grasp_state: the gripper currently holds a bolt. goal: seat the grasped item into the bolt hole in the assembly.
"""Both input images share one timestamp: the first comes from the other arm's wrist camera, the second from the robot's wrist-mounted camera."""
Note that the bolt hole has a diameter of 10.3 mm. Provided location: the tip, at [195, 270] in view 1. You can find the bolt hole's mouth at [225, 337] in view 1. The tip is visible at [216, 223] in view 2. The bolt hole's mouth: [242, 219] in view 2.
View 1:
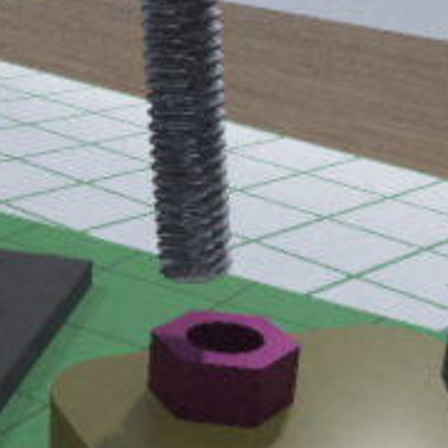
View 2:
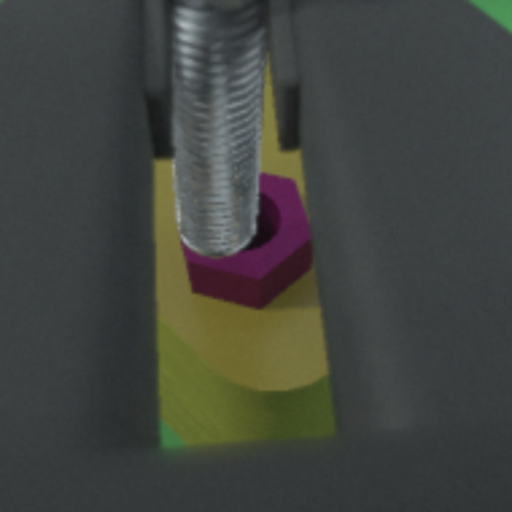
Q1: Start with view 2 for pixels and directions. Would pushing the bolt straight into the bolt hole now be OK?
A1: Not yet. Swing the bolt's top 2 deg left and 7 deg farther from the camera, pivoting on its tip. Move the bolt 3.4 mm right and 5.3 mm farther from the camera. Then push it straight in.

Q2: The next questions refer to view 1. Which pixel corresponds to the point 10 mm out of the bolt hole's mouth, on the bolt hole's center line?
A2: [232, 265]

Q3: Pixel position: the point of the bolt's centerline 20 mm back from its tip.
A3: [186, 120]

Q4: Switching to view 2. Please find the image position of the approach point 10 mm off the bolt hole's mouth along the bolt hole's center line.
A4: [240, 175]

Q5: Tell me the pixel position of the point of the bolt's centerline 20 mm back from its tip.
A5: [215, 139]

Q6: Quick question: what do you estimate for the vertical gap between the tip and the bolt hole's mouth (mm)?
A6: 7.2

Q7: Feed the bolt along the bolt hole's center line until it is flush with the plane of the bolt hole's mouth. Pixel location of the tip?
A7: [219, 254]

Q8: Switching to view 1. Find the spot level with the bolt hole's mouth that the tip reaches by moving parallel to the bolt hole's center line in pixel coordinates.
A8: [191, 321]

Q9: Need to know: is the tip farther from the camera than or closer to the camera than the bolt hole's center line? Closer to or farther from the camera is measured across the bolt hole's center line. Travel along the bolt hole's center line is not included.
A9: Farther

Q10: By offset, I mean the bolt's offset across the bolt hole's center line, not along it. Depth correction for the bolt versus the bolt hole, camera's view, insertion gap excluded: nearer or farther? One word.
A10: nearer
